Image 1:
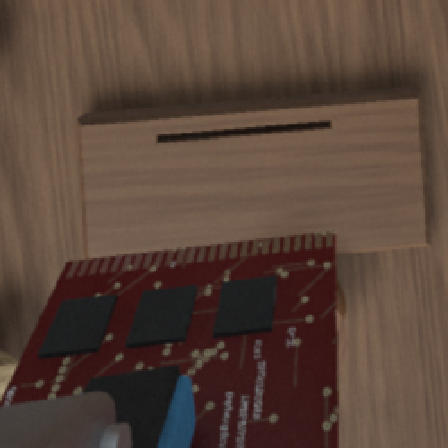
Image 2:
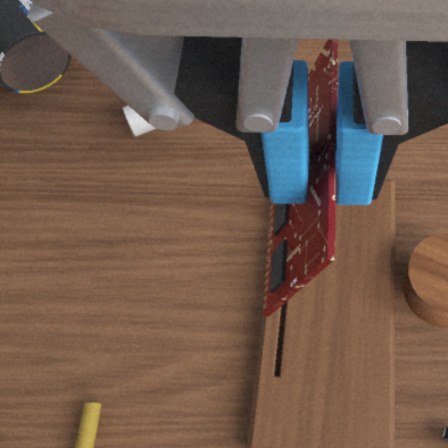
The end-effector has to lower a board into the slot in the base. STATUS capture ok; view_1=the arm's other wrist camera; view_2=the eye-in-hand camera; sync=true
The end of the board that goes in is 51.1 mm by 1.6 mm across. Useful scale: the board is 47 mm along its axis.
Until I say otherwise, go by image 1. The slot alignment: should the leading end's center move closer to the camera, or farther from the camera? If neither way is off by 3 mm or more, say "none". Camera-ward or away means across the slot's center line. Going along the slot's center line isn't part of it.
none
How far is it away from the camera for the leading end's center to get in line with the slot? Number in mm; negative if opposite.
0
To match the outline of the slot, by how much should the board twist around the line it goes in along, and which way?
Clockwise, 3°.
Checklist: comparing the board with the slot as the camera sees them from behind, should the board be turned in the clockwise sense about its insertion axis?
Yes
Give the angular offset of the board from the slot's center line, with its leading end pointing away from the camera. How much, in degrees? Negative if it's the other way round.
-18
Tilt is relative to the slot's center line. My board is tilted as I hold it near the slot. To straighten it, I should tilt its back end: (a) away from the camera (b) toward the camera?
b
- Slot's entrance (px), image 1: (244, 131)
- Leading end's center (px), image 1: (202, 248)
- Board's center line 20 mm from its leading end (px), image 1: (179, 346)
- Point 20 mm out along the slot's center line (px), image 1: (236, 154)
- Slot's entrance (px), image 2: (284, 301)
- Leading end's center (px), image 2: (272, 218)
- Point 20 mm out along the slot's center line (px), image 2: (281, 283)
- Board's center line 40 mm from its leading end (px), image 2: (321, 150)
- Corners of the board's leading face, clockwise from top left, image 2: (275, 136), (280, 137), (268, 314), (262, 313)
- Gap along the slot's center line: 71 mm
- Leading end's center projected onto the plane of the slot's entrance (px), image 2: (283, 301)
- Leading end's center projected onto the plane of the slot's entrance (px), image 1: (244, 131)
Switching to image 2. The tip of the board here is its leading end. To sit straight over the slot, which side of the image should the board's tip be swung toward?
Right
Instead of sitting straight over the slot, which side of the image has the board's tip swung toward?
Left
